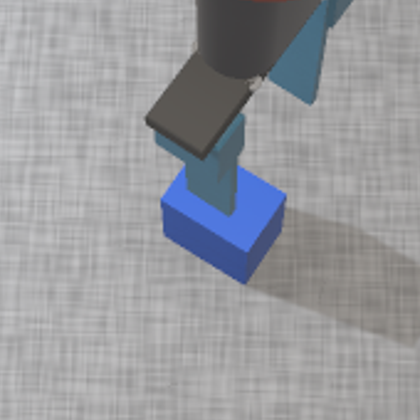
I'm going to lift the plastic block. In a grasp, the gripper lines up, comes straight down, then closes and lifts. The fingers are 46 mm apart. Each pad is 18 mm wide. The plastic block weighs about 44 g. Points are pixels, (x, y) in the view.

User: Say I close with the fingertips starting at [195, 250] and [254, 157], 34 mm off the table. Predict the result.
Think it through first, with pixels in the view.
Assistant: Way in: clear.
The fingers overlap it by 8 mm from their tips.
Width at the pads: 28 mm
Once gripped, the pads press on it head-on.
Weight: about 44 g
Center of mass: [223, 215], 1 mm horizontally from the middle of where it's gripped
The pads can hold that.
Answer: It's held firmly, and lifts cleanly.
